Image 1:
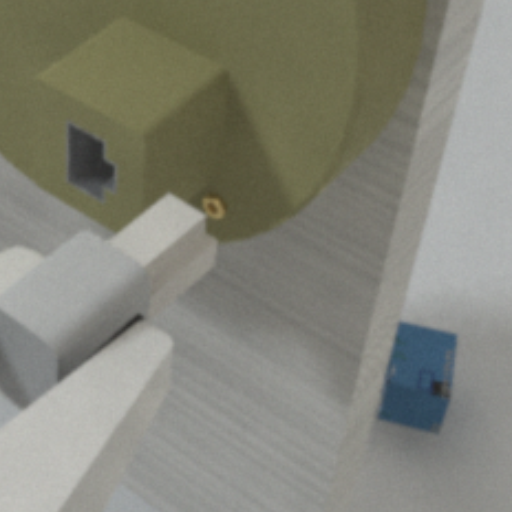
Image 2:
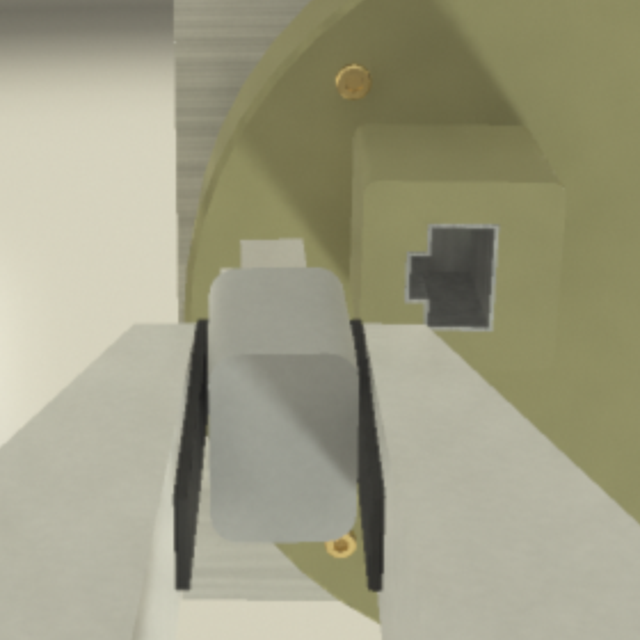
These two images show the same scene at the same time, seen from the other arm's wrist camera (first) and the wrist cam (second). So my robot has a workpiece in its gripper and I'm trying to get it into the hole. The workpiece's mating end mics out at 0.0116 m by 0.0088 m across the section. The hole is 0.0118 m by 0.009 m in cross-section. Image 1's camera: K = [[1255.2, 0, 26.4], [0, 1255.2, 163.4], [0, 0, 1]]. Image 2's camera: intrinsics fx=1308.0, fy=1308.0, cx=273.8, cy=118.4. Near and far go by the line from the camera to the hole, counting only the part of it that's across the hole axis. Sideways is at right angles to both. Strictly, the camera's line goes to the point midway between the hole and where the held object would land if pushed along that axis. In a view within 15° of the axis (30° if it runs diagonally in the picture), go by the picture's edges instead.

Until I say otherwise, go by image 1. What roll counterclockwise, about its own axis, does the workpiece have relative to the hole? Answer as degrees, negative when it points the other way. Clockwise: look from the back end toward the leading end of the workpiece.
0.5
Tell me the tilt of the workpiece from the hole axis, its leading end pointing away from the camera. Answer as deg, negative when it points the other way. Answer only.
-1.7
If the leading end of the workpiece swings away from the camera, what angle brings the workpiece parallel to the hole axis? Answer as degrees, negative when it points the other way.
1.7
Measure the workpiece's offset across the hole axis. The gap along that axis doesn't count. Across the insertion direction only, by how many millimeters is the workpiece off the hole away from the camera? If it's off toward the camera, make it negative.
-11.4 mm
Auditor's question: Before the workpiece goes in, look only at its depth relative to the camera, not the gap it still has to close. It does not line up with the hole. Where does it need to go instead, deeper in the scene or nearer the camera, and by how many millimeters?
Deeper in the scene, 11.4 mm
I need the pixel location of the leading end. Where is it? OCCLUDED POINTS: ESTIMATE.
(186, 232)
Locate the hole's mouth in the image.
(85, 162)
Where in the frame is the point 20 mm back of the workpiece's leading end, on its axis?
(91, 311)
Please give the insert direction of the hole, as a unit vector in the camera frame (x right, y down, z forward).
[0.67, -0.51, 0.54]
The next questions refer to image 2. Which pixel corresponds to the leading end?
(271, 288)
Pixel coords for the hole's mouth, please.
(460, 278)
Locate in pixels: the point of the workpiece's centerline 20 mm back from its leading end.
(278, 376)
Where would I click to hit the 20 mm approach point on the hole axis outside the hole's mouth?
(488, 364)
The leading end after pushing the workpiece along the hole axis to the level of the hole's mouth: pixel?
(271, 279)
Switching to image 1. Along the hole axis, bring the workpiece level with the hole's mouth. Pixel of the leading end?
(196, 223)
